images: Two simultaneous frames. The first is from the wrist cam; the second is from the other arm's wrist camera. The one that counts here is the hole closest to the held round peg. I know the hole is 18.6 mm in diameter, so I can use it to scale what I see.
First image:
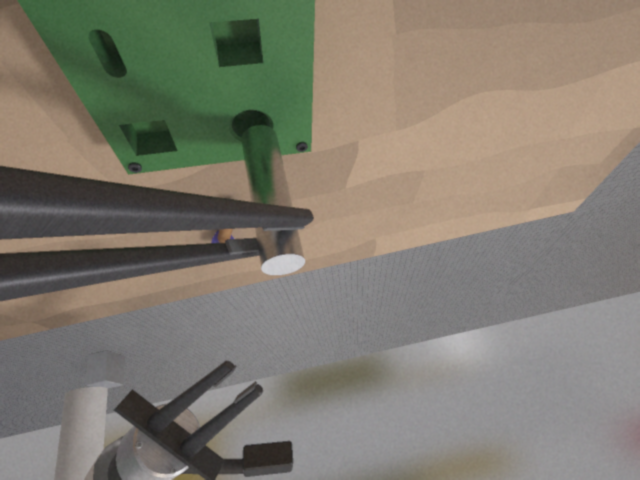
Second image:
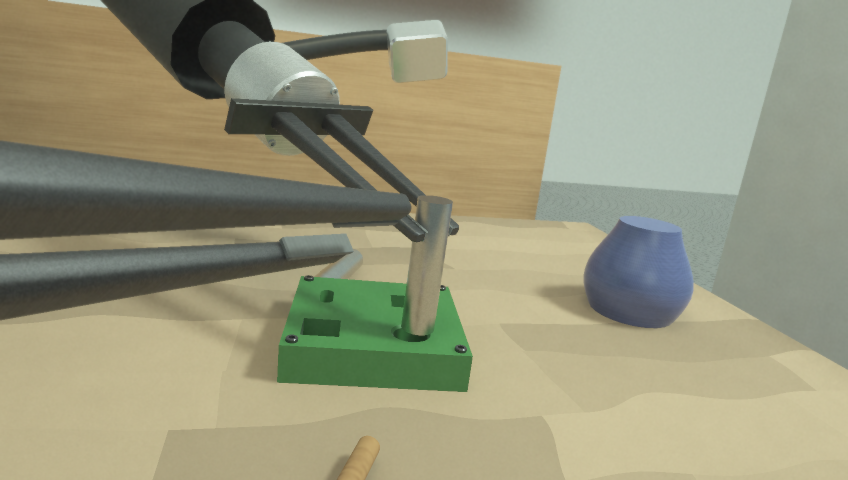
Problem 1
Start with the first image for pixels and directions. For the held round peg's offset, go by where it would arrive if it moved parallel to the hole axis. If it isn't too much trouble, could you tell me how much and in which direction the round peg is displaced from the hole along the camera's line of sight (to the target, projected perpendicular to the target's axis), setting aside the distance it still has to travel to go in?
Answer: 3.6 mm away from the camera

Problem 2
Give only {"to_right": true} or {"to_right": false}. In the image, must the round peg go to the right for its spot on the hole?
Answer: {"to_right": false}

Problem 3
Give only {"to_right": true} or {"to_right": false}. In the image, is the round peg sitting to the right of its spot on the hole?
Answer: {"to_right": true}

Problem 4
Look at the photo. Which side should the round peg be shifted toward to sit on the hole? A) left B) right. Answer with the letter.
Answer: A
